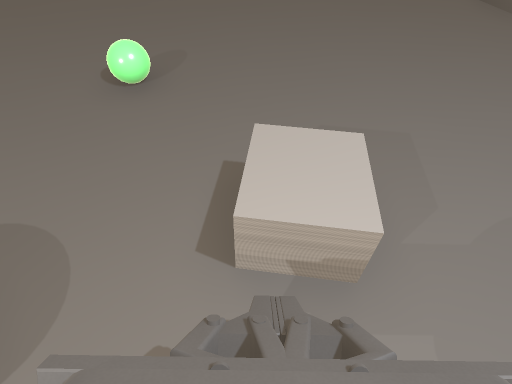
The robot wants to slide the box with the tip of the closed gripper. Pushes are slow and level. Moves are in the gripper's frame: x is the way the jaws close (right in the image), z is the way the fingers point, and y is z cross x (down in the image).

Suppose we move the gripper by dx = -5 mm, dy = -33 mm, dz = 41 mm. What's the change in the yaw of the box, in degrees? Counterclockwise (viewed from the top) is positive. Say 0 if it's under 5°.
-11

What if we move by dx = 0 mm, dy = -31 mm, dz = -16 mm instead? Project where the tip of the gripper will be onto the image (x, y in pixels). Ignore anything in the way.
(280, 249)

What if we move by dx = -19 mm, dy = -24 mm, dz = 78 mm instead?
(238, 213)

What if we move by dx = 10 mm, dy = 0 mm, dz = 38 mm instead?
(288, 273)

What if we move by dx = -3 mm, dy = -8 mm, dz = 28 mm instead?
(264, 266)

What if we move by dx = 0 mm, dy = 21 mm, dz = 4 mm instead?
(272, 350)

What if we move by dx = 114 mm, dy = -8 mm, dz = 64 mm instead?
(452, 247)
